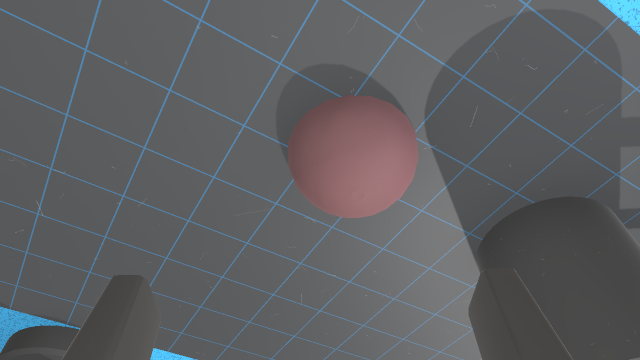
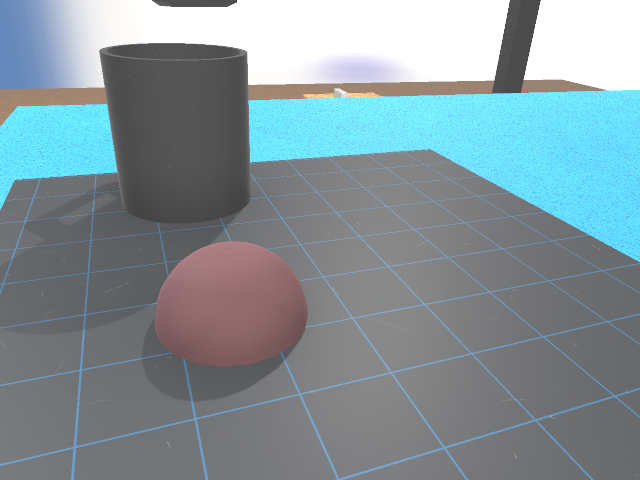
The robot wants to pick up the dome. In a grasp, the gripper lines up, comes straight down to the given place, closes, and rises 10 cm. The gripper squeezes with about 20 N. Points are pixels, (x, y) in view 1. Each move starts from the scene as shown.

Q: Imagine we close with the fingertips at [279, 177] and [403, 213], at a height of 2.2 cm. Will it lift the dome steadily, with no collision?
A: No

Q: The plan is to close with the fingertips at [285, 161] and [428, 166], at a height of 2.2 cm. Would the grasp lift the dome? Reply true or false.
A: false
